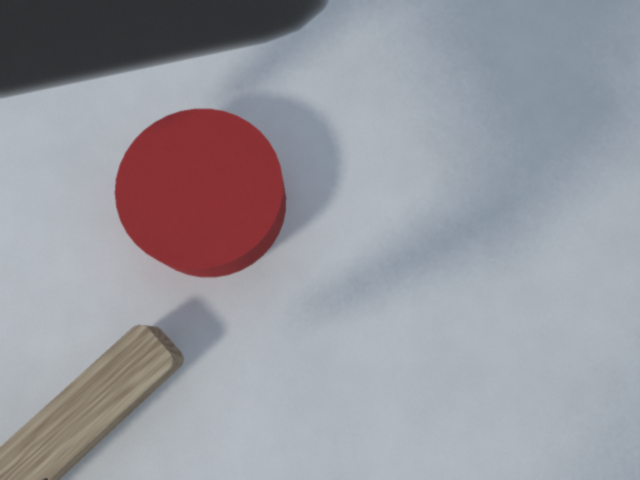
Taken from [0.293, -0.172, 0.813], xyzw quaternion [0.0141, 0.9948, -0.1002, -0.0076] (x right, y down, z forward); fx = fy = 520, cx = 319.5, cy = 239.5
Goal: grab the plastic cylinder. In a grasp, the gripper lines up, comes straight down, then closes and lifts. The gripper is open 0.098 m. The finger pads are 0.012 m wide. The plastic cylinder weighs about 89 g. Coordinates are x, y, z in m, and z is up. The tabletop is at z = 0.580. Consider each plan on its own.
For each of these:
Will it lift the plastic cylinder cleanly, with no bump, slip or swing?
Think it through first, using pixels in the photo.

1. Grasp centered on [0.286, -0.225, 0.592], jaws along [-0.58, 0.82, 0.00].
Open fingertips: [258, 138] and [394, 312]
Their height above the table: 0.012 m
Way in: a finger hits the plastic cylinder at [242, 129].
Answer: No.

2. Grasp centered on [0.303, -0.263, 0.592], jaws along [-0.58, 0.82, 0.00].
Open fingertips: [222, 61] and [351, 225]
Their height above the table: 0.012 m
Way in: clear.
Between the pads: nothing. They close 0.002 m to the side of it.
Answer: No.
